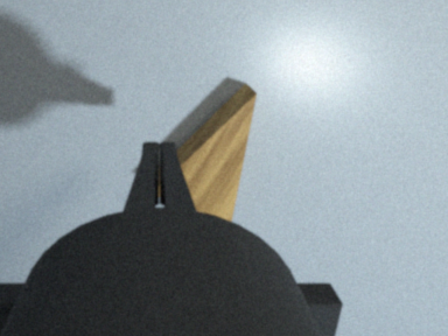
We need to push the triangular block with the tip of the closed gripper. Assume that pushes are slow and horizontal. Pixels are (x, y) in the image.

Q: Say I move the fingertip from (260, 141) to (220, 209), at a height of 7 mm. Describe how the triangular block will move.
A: It slides, and turns clockwise by about 10° (seen from above).
